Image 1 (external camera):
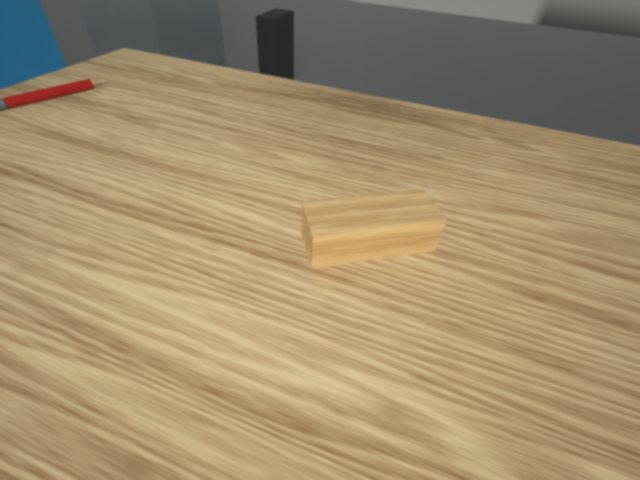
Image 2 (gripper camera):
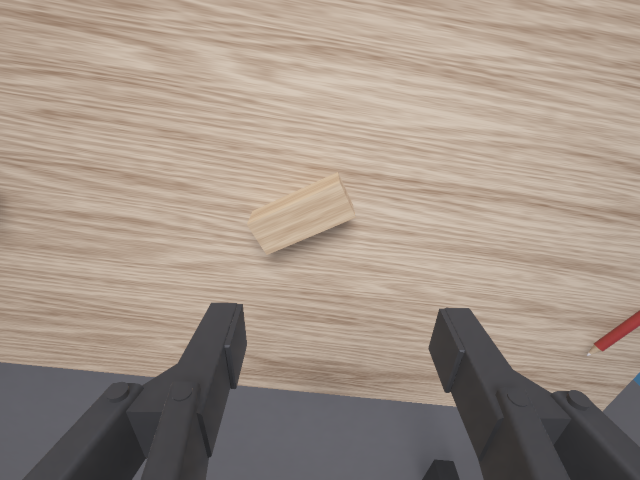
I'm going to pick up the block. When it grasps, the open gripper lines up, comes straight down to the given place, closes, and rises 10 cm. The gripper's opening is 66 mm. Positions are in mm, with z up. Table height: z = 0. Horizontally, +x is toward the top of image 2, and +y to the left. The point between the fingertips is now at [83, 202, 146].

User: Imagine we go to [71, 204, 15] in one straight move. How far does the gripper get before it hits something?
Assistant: About 124 mm
